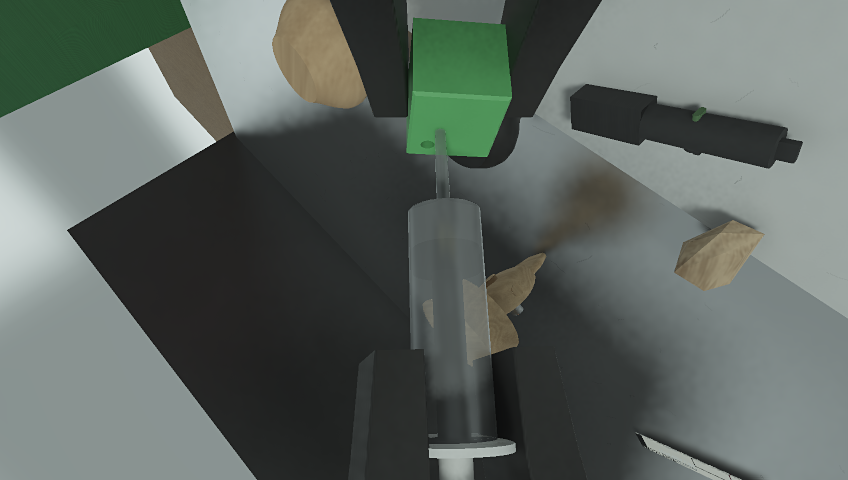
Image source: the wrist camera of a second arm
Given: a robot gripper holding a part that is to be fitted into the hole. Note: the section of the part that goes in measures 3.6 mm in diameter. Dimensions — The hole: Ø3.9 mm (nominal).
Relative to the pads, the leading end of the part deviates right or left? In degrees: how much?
Right, 1.0°

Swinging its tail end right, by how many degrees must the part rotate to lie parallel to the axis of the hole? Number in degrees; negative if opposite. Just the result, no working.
-1.4

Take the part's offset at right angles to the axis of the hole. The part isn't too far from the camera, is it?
No, it isn't.

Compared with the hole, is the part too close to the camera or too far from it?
Too close

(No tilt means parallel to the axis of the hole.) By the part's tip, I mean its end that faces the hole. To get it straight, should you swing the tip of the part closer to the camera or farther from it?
farther

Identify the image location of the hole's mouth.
(427, 144)

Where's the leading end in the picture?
(440, 131)

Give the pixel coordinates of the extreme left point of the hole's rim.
(420, 144)

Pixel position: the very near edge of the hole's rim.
(427, 140)

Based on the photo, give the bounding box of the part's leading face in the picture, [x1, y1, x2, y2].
[434, 128, 445, 134]

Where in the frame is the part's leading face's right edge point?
(445, 131)

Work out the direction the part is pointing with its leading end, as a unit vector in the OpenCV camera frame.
[-0.03, -0.95, 0.33]

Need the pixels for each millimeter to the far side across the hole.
2.0

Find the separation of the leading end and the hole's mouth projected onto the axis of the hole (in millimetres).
0.2 mm

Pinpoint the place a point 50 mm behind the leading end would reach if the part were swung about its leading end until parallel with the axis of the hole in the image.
(443, 315)

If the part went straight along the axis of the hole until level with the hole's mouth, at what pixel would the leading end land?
(440, 130)

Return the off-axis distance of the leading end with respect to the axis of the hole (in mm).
7.3 mm
